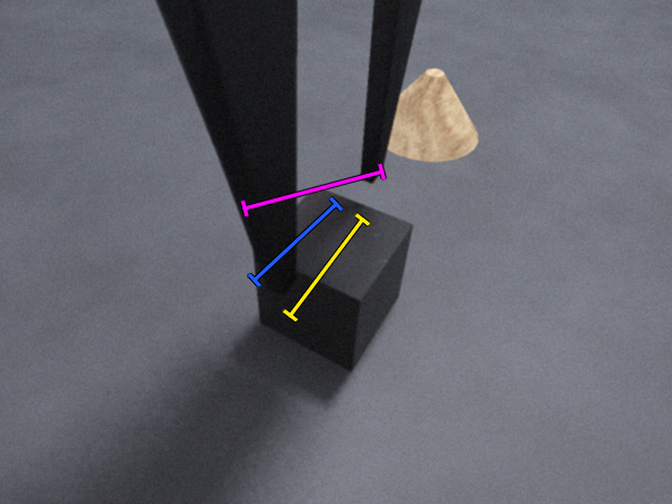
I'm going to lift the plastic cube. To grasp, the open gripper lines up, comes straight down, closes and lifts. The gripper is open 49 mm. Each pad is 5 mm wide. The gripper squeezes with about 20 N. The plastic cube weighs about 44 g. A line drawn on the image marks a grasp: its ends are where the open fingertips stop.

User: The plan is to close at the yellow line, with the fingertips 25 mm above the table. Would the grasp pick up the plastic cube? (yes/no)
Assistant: yes
